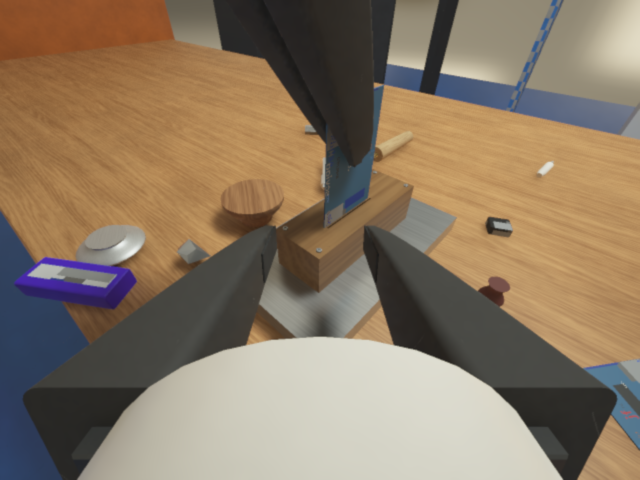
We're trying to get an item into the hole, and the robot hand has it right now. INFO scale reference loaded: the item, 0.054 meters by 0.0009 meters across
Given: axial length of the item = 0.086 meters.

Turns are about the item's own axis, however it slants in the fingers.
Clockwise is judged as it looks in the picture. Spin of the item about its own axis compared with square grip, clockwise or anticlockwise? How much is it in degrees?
Anticlockwise, 5.0°
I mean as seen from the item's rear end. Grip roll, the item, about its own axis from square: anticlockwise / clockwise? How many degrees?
Anticlockwise, 5.0°
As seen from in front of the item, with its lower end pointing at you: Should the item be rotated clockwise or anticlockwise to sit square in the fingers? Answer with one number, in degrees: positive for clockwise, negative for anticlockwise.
-5.0
